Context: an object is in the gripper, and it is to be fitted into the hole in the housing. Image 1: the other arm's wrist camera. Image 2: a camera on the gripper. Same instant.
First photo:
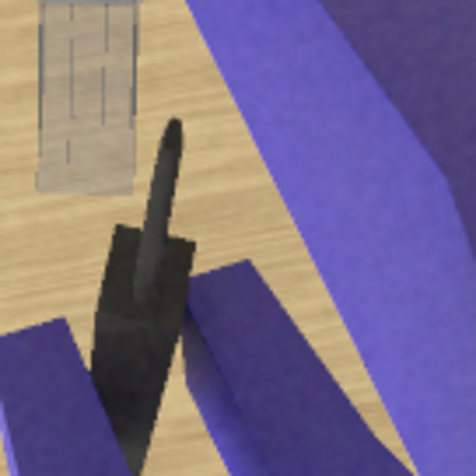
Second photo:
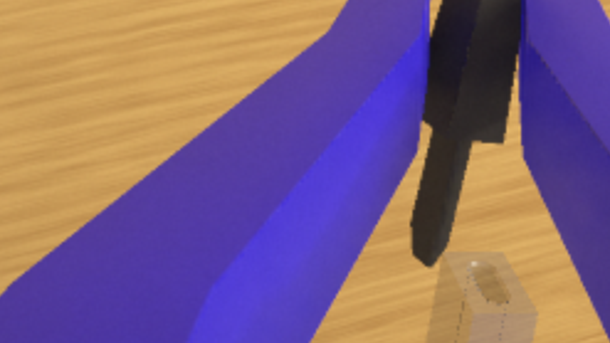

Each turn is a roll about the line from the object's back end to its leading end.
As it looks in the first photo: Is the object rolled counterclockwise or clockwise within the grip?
Clockwise
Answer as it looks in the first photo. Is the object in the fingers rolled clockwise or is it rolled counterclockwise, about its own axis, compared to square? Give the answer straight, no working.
Clockwise
